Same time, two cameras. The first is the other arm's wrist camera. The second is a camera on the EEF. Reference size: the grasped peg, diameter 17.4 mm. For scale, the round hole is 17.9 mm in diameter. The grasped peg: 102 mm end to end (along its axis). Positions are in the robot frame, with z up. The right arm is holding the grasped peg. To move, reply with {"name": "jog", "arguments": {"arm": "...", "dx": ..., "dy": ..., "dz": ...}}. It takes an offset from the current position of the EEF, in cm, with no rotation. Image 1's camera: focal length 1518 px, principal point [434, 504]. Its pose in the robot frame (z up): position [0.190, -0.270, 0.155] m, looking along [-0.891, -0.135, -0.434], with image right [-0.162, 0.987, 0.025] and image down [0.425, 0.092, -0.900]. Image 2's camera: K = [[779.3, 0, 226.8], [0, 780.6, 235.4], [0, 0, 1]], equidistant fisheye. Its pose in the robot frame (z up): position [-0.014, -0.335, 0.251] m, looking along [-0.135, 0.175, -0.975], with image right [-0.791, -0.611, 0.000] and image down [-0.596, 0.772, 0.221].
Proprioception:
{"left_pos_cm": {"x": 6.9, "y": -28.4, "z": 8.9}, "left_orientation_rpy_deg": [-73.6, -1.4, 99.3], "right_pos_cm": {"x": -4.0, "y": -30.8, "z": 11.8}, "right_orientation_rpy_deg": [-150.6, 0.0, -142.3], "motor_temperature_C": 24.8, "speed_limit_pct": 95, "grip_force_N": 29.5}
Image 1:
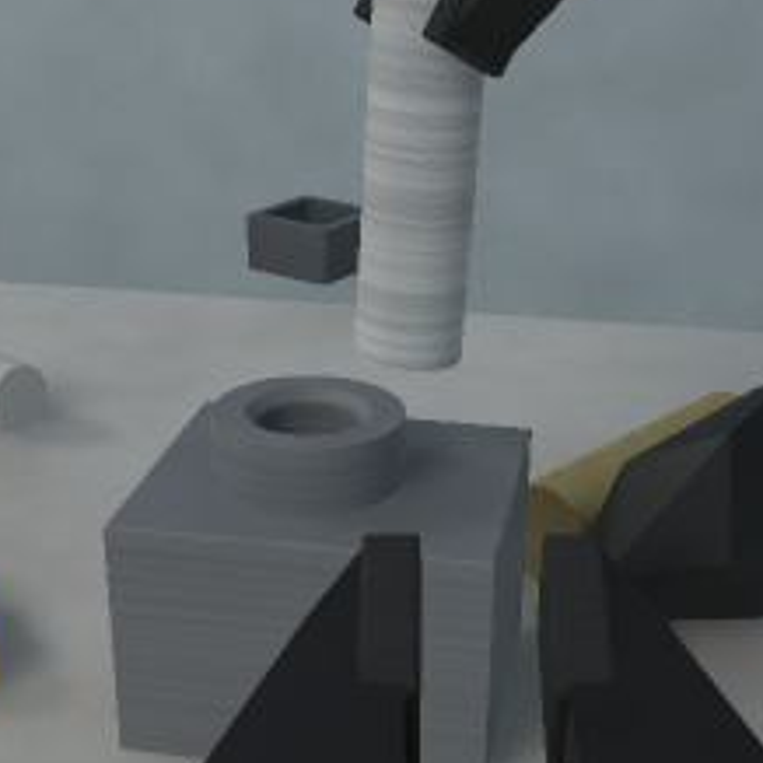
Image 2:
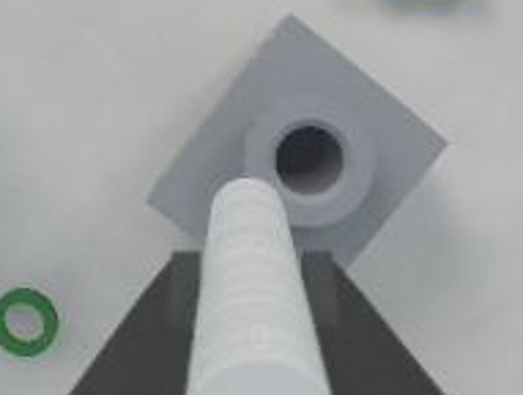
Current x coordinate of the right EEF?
-4.0
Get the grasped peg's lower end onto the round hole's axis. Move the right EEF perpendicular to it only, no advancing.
{"name": "jog", "arguments": {"arm": "right", "dx": -0.6, "dy": -1.8, "dz": 0.0}}
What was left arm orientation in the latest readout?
[-73.6, -1.4, 99.3]
